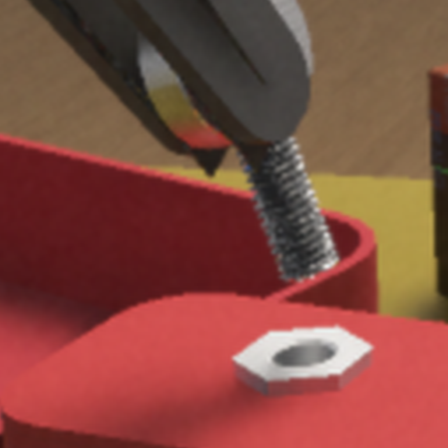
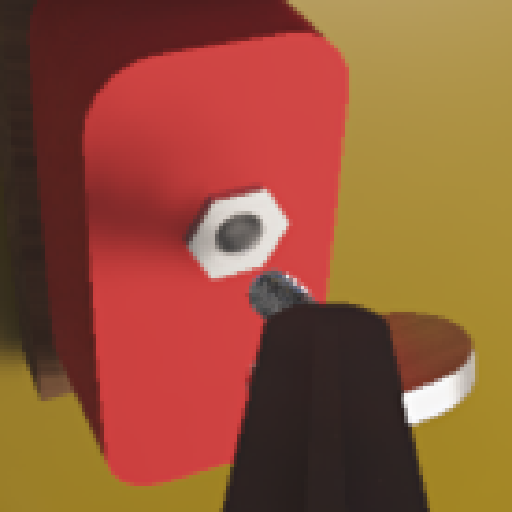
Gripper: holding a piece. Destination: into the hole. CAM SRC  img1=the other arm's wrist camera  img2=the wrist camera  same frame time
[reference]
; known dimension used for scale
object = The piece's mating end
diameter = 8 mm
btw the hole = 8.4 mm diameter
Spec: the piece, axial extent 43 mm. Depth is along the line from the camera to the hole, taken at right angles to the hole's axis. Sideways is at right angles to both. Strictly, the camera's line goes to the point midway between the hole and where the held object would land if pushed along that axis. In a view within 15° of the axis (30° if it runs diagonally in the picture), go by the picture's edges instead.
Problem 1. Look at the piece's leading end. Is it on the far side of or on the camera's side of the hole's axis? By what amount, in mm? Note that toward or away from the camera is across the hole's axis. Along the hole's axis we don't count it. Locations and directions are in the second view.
far side, 2 mm
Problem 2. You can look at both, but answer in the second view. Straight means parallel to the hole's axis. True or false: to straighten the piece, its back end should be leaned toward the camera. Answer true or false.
false
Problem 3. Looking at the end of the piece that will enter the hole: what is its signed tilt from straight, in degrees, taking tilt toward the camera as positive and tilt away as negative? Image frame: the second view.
-16°
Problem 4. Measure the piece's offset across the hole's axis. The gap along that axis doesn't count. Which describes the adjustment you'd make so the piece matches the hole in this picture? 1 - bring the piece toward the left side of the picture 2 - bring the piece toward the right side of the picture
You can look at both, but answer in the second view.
2
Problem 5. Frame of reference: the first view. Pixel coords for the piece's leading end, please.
(311, 270)
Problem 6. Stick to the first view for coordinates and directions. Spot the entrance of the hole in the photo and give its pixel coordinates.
(303, 352)
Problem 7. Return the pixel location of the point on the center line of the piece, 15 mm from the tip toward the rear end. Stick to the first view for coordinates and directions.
(273, 168)
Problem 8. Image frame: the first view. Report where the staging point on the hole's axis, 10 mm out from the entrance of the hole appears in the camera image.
(299, 285)
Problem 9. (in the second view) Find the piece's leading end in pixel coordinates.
(269, 291)
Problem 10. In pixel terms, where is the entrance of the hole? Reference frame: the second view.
(238, 235)
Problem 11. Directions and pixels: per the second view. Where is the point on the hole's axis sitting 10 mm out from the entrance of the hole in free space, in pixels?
(264, 271)
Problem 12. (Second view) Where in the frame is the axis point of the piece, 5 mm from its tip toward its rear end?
(282, 303)
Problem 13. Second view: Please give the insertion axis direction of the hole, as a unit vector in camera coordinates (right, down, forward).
[-0.48, -0.48, 0.73]
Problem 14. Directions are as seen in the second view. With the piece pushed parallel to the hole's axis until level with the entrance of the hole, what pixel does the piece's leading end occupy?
(237, 245)
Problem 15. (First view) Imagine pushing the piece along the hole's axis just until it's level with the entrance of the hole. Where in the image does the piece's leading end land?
(316, 355)
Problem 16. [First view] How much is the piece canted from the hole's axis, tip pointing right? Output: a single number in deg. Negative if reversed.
16
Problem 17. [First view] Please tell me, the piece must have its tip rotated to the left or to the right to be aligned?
To the left.
